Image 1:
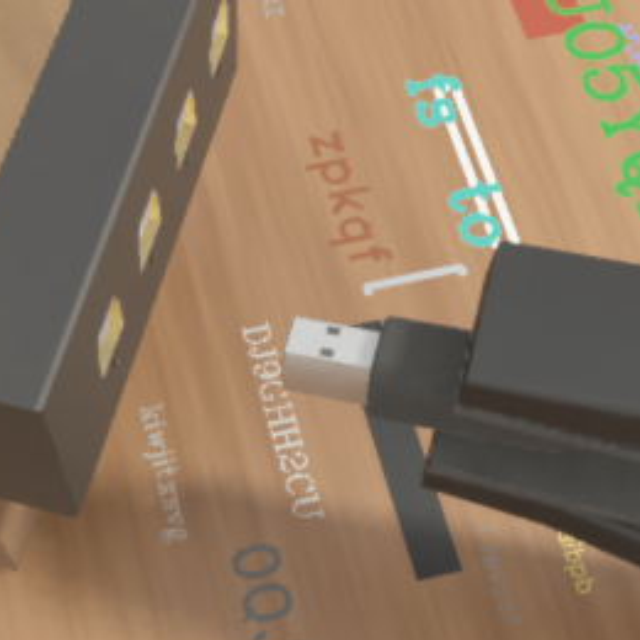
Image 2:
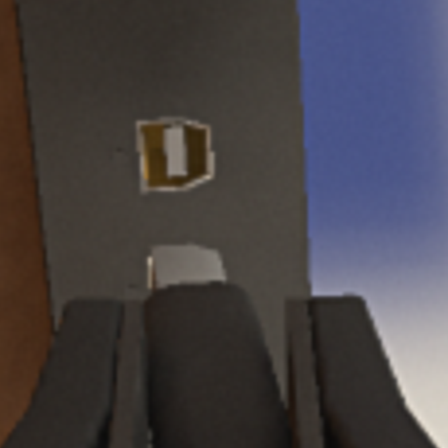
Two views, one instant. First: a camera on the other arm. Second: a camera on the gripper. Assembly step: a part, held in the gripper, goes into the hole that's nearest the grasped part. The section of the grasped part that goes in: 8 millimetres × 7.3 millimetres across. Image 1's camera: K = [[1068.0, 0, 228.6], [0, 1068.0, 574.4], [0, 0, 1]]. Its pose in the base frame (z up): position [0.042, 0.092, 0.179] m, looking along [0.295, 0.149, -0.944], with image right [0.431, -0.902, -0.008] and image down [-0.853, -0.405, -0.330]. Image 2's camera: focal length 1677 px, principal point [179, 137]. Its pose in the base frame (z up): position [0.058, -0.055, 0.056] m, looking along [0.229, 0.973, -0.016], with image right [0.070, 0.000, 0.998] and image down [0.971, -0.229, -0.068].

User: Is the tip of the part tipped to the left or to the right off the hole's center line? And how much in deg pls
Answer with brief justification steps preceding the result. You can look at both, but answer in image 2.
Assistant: Tip at [185, 276]
30 mm back along its center line: [217, 429]
If it were straight, that would be at [190, 429]
The difference has a component of 27.8 px to the right
At about 10.9 px/mm, that's 27.8 / 10.9 = 2.6 mm
Its rear end leans asin(2.6 / 30) = 5° that way, so its tip points to the left
=> 5° left
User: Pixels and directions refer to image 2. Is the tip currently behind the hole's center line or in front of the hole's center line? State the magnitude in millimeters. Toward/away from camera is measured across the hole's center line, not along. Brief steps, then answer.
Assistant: Image 2: tip at [185, 276], hole at [175, 154]
Image 1: tip at [288, 350], hole at [109, 334]
Let g be the gap along the axis, d the offset away from image 2's camera, and s the offset to the right in image 2
s ≈ 0.7 mm
In image 2 it looks 13.2 mm out along the axis: 0.4 g + 0.92 d = 13.2
In image 1 it looks 23.9 mm out along the axis: 0.97 g + 0.13 d - 0.22 s = 23.9
Solving: g = 24.3 mm, d = 3.8 mm
=> 3.8 mm behind
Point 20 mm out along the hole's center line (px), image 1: [250, 368]
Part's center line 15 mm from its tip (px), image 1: [398, 370]
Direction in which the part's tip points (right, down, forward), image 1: [-0.96, -0.22, 0.17]
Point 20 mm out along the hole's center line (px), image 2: [177, 227]
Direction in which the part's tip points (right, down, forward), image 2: [-0.10, -0.39, 0.92]
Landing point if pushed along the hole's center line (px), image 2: [182, 182]
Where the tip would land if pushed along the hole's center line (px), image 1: [117, 308]
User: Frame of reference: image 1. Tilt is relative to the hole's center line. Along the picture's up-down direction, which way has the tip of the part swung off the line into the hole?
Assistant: Downward
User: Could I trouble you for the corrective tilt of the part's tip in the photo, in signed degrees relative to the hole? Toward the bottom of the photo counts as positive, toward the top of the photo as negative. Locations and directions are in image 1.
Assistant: -3°
